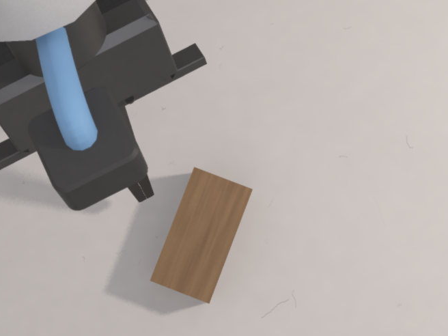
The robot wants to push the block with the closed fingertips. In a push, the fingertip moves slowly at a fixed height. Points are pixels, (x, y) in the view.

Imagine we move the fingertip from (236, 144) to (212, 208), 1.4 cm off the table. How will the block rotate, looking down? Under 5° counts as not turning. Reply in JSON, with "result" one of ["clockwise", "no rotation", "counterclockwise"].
{"result": "no rotation"}
